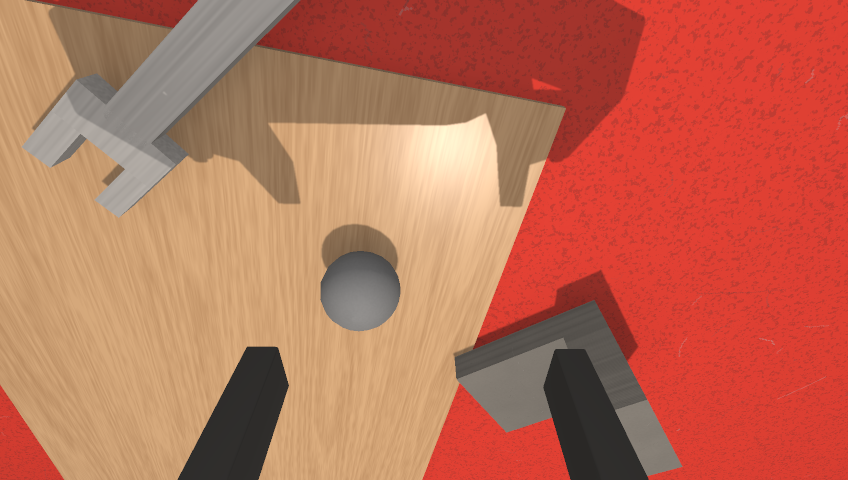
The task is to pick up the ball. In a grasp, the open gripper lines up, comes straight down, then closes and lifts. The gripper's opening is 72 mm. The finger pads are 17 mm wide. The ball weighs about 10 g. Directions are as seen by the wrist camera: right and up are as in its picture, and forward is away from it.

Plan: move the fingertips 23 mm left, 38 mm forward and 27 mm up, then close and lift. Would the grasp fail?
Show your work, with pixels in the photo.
Open fingertips: [258, 259] and [454, 261]
Their height above the table: 20 mm
Way in: clear.
The fingers overlap it by 8 mm from their tips.
They meet a corner or a slope.
That's too steep for friction to hold.
Answer: Yes.
